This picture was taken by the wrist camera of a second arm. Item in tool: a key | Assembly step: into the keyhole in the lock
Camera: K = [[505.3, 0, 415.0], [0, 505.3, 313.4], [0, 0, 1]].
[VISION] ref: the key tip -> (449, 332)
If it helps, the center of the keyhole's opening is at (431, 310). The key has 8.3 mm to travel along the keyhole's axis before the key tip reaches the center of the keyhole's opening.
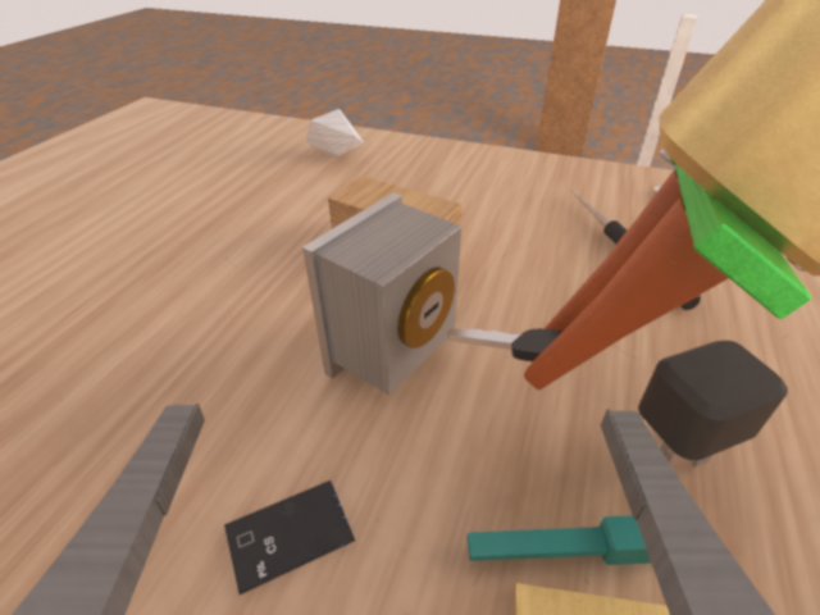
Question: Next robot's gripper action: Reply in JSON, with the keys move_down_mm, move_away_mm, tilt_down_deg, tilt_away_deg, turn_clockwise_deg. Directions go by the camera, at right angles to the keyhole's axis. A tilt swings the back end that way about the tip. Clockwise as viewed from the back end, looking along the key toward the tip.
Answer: {"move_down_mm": -4.6, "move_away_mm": -5.0, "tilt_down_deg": 17, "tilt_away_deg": 10, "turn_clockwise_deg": -14}
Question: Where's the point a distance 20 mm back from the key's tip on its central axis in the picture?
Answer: (497, 339)
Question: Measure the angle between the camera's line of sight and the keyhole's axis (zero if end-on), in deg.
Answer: 64
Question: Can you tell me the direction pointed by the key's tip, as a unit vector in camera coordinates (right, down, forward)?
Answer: [-0.81, -0.09, 0.58]
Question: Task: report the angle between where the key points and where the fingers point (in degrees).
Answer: 46
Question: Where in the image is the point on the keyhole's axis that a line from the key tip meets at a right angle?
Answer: (449, 319)
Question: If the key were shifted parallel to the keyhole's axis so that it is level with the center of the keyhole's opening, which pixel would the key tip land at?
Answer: (431, 323)
